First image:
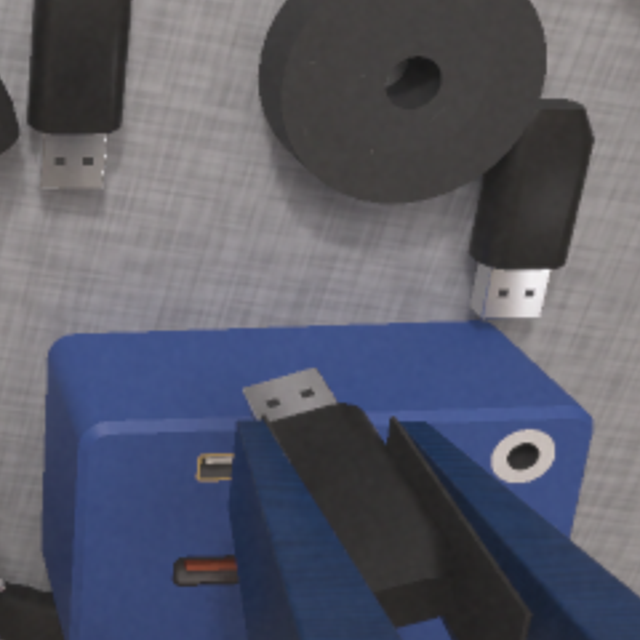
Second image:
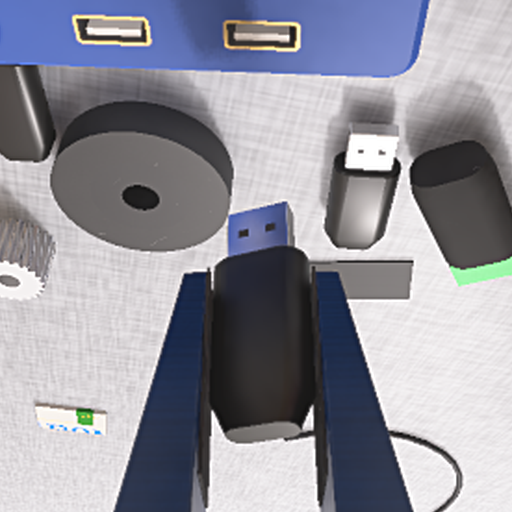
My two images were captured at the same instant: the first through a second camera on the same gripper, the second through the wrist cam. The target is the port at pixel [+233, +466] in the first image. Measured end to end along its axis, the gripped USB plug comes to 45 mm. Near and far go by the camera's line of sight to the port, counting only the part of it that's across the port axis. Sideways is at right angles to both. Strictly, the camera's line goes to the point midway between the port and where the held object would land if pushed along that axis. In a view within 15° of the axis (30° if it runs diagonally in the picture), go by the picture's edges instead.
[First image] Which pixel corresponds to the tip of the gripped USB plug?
(281, 388)

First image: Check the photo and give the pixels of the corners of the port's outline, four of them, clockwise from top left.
(201, 456), (268, 454), (266, 476), (199, 478)

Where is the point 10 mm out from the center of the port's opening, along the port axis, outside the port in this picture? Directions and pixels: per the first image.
(254, 504)

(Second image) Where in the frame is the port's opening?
(261, 35)

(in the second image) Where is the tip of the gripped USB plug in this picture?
(260, 214)

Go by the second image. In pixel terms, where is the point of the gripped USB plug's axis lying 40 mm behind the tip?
(262, 405)

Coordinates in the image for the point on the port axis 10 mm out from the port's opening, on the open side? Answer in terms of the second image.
(258, 72)

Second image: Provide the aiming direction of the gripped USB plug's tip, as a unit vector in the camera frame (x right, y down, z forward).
[-0.01, -0.80, 0.60]

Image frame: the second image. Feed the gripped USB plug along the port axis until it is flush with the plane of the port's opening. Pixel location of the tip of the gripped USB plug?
(265, 151)

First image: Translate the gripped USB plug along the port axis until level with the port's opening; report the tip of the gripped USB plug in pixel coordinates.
(242, 330)

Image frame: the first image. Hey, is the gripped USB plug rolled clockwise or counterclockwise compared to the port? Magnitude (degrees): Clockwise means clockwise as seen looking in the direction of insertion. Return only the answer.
Counterclockwise, 20 degrees

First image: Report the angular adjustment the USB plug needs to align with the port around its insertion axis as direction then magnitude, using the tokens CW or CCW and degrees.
CW 20

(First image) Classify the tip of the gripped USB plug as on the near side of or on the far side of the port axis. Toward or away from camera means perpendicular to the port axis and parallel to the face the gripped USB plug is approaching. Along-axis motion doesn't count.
Near side

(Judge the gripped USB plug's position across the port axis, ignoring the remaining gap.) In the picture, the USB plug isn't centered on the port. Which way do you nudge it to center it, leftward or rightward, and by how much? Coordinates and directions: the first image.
Leftward, 13.6 mm

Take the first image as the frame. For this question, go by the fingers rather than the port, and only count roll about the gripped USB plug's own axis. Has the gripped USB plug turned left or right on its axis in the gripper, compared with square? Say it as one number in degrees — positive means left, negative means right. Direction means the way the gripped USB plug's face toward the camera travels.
+20

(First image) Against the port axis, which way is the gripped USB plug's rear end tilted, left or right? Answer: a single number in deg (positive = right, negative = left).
-3

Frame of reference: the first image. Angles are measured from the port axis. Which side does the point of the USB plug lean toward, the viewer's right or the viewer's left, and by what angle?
The viewer's right, 3°

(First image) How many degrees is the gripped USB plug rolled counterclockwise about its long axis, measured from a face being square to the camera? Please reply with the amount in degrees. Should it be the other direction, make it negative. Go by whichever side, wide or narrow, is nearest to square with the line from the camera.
-10
